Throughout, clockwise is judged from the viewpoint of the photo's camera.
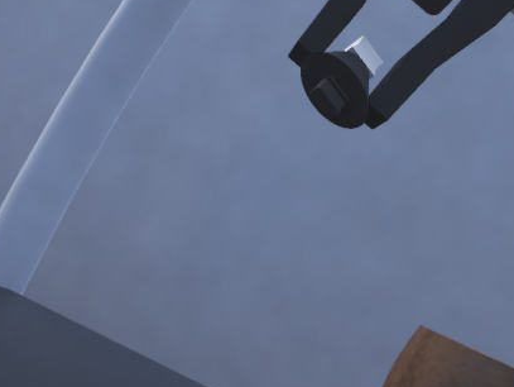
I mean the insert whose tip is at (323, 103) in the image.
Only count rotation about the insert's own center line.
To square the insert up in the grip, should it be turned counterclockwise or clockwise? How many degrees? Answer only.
12° counterclockwise
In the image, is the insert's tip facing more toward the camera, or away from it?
Toward
